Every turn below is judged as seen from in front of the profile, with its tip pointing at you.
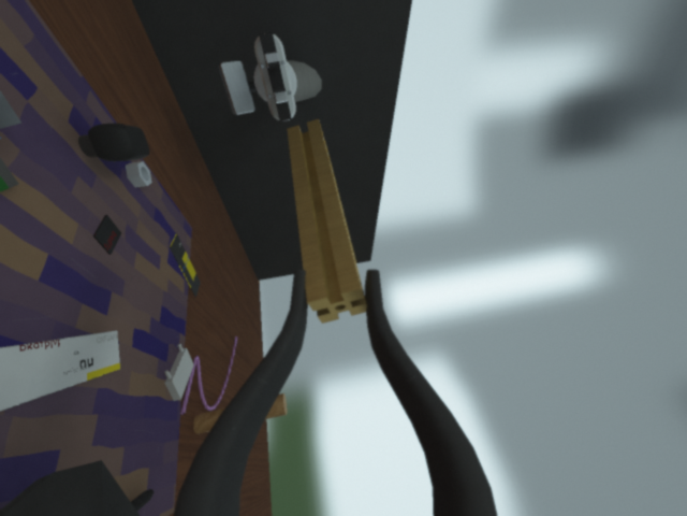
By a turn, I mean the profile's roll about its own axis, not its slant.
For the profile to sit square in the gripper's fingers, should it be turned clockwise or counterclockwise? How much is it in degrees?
13 deg counterclockwise
